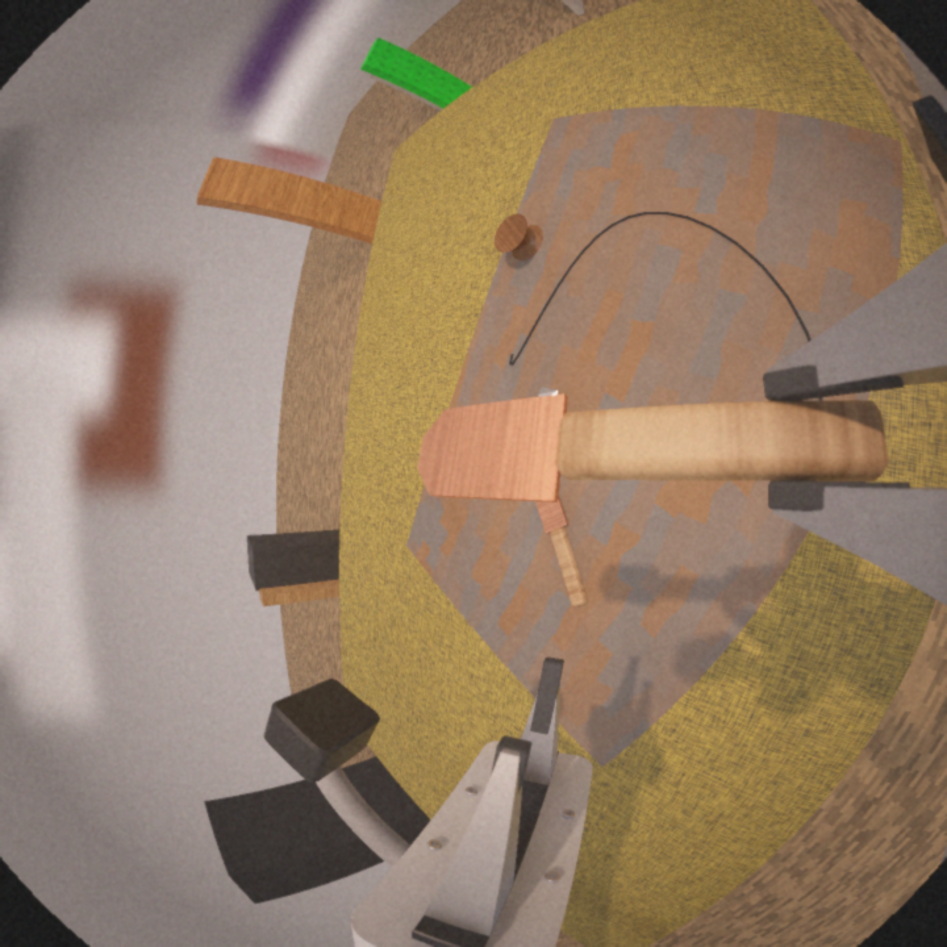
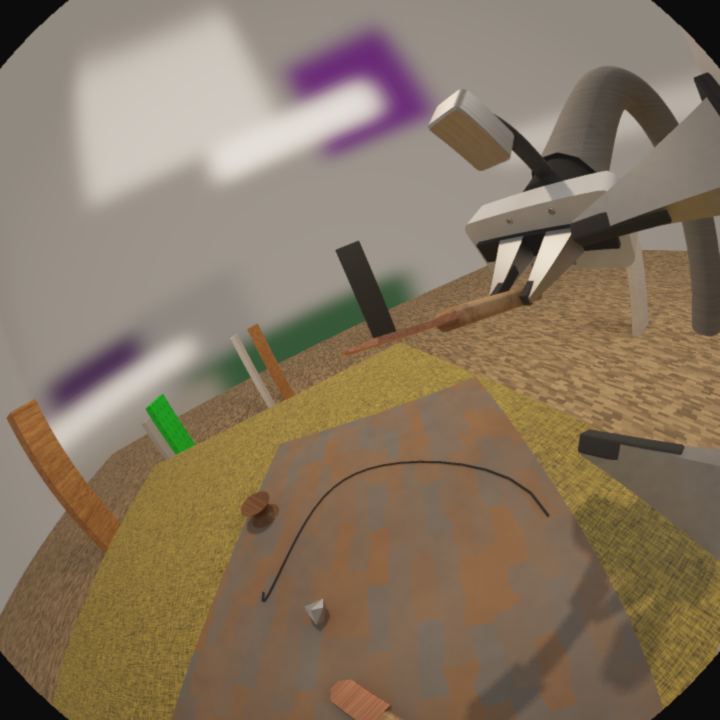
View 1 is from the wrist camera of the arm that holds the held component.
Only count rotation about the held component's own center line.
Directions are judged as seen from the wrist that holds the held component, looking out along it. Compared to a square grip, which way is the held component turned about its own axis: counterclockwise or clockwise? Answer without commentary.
Clockwise

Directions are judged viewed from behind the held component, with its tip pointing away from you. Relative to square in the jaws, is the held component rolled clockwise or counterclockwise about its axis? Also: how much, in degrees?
14.6 deg clockwise

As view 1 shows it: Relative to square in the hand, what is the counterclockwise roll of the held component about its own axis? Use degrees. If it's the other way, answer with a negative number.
-14.6

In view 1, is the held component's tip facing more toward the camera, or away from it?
Away
